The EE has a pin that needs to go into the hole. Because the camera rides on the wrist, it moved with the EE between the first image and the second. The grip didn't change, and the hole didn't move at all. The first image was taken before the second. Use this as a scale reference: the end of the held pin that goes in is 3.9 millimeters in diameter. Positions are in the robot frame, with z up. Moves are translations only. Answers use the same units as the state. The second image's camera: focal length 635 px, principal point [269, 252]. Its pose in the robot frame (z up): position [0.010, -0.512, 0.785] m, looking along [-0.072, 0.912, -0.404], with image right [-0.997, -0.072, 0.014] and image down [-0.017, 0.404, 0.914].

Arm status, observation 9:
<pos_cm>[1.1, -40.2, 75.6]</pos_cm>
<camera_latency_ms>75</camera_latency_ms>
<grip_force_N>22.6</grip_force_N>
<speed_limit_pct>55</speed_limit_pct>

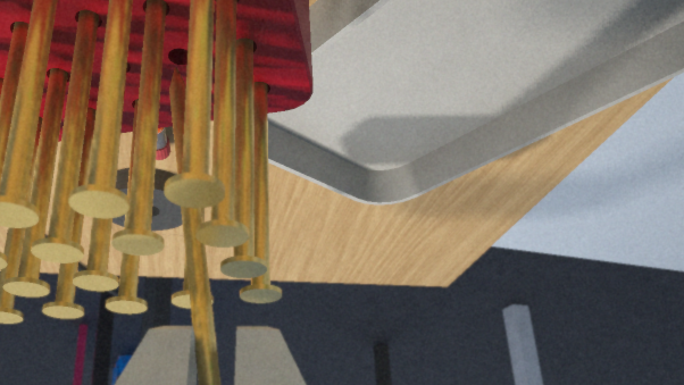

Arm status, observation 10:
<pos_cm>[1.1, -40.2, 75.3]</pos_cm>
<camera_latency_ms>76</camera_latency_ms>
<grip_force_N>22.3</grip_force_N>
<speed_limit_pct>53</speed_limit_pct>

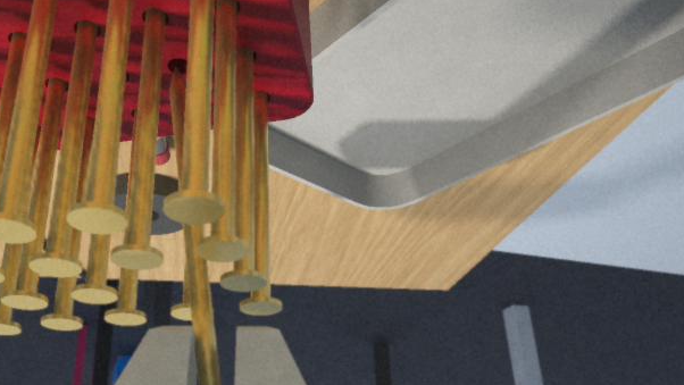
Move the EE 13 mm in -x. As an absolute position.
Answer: [-0.2, -40.2, 75.3]
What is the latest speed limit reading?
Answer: 53%
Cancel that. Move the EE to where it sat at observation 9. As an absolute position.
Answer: [1.1, -40.2, 75.6]
